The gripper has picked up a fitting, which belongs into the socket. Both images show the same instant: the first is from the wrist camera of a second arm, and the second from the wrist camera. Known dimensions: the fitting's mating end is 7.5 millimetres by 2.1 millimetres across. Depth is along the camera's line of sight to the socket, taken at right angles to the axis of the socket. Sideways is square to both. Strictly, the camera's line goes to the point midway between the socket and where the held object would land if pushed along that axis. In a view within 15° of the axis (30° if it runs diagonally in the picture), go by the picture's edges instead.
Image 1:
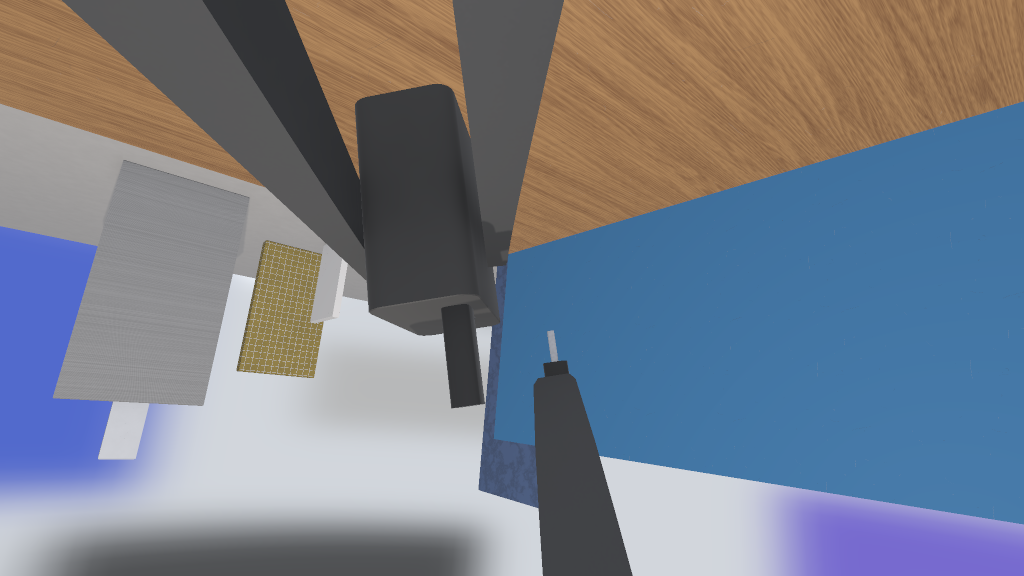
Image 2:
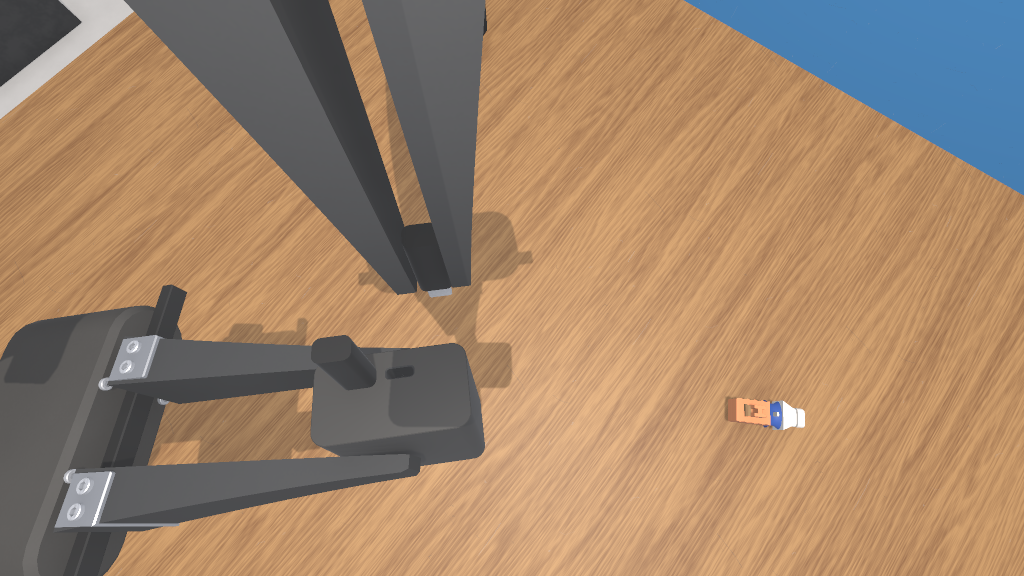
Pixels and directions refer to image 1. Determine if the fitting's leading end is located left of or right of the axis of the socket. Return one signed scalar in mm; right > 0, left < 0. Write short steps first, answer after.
Tip at (550, 332), socket at (467, 317)
Gap along the axis ≈ 5.9 mm
Pushed straight in, it lands at (547, 314)
Its miss has a component of 80.2 px right
Scale that way ≈ 3.31 px/mm
Offset = 80.2 / 3.31 = 24.2 mm
Final answer: 24.2
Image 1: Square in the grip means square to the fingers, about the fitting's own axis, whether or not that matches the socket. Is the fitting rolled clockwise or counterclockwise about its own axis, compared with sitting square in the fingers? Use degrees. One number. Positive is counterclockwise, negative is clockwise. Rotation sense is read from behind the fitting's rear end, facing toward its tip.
0
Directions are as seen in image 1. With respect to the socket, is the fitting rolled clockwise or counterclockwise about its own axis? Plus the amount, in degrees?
0 deg
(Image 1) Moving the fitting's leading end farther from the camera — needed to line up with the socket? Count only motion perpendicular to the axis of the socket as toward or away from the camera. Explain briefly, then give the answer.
Image 1: tip at (550, 332), socket at (467, 317)
Image 2: tip at (440, 293), socket at (399, 372)
Let g be the gap along the axis, d the offset away from image 1's camera, and s the offset to the right in image 1
s ≈ 24.3 mm
In image 1 it looks 7.9 mm out along the axis: 0.98 g + 0.19 d - 0.02 s = 7.9
In image 2 it looks 25.1 mm across the axis (right is positive): 0.81 d + 0.59 s = 25.1
Solving: g = 6.0 mm, d = 13.3 mm
Final answer: no
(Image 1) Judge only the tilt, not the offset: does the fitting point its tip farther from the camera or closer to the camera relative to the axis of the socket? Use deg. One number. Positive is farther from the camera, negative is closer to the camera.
0
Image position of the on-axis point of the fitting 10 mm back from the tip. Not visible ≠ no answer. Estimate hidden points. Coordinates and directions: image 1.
(555, 364)
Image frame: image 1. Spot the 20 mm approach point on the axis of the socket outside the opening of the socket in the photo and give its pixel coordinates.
(475, 387)
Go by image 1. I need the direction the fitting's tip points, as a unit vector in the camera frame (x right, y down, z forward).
[-0.13, -0.96, 0.24]
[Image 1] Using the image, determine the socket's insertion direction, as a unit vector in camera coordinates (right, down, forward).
[-0.14, -0.96, 0.24]
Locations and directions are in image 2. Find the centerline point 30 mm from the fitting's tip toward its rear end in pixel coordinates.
(424, 244)
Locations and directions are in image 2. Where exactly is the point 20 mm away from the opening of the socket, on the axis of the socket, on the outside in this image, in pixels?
(383, 349)
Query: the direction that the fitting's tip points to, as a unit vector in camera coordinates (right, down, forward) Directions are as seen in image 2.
[0.02, 0.46, 0.89]
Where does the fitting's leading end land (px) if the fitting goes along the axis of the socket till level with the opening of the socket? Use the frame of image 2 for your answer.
(443, 301)
